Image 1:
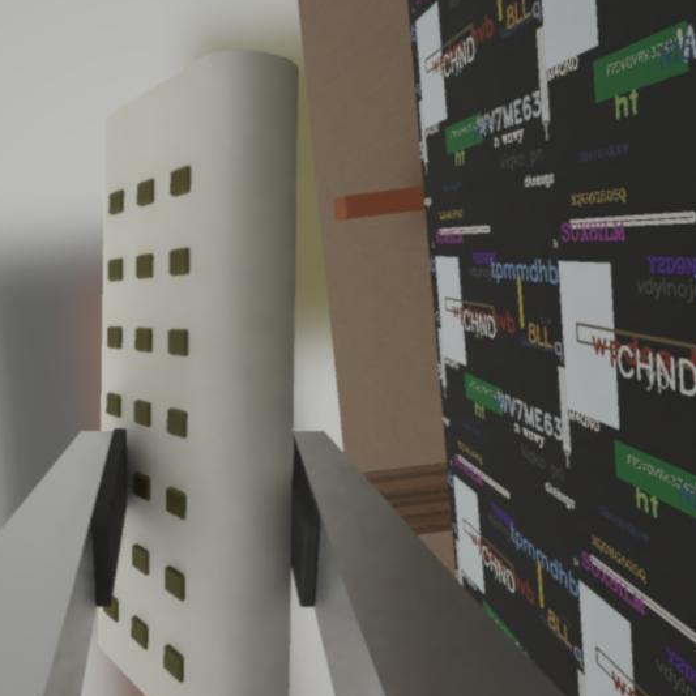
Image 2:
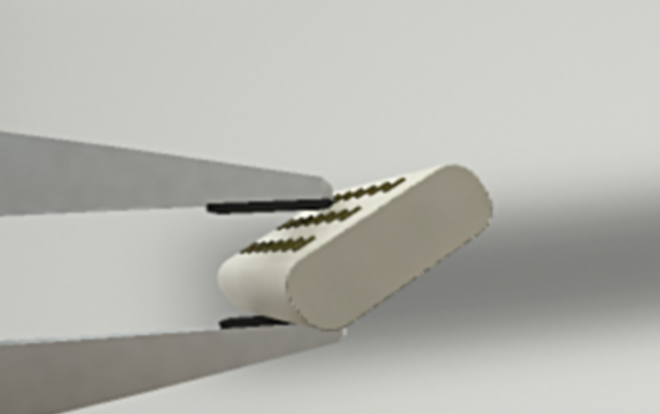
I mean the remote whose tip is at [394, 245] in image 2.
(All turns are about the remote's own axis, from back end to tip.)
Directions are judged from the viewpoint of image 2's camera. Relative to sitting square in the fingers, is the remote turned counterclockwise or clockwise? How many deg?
Counterclockwise, 30 deg
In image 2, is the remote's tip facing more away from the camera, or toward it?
Toward
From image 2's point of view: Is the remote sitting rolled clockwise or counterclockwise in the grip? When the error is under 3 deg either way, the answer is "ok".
Counterclockwise
